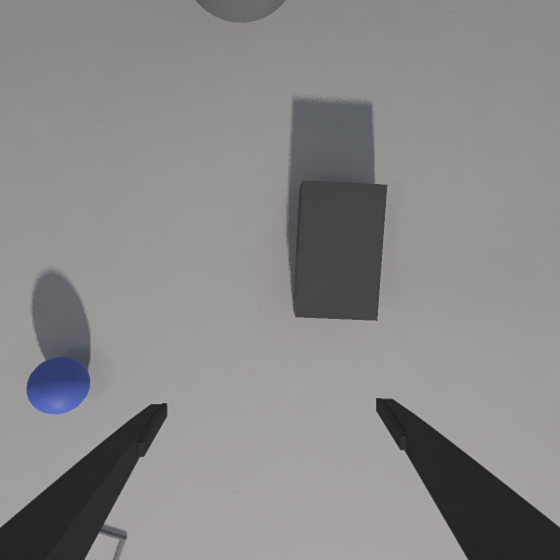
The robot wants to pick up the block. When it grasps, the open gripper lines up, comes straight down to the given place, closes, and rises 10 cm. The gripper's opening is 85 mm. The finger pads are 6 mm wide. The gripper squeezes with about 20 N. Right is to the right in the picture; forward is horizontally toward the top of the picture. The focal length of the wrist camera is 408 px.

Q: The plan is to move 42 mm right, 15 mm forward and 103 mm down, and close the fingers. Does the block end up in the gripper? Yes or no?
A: No

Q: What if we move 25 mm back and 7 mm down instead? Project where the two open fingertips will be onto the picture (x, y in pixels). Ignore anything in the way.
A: [173, 457] and [370, 452]

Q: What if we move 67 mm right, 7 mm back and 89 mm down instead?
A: [309, 359] and [443, 356]

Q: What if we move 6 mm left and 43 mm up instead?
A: [112, 469] and [393, 461]

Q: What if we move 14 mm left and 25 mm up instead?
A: [108, 440] and [354, 434]
